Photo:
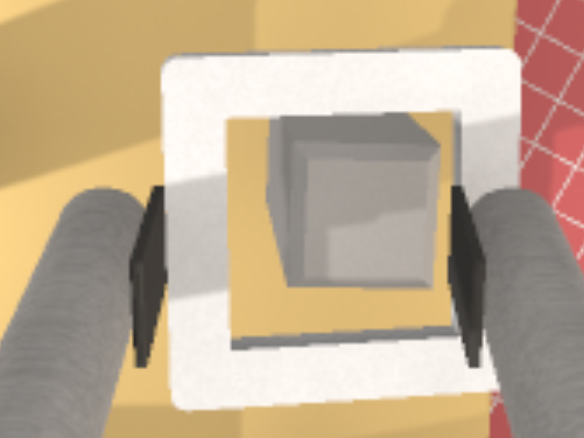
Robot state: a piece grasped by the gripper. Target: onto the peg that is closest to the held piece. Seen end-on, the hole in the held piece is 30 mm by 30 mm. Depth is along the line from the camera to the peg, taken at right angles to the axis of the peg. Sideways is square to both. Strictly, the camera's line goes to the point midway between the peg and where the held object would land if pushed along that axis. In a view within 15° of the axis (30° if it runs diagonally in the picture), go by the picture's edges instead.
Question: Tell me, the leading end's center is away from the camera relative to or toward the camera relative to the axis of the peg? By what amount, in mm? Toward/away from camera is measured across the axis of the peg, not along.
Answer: 3.9 mm toward
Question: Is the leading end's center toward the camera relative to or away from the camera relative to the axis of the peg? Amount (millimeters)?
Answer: 3.9 mm toward
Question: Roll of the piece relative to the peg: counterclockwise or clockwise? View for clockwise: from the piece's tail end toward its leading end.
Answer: Counterclockwise
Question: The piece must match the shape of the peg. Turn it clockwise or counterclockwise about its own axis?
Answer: Clockwise
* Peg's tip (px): [366, 220]
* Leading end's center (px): [340, 221]
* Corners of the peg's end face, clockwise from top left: [308, 159], [429, 161], [422, 279], [303, 278]
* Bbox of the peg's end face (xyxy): [303, 159, 429, 279]
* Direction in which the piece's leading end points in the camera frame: [-0.13, -0.14, 0.98]
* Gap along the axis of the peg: 8.1 mm
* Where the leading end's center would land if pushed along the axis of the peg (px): [333, 206]
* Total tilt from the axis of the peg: 2°
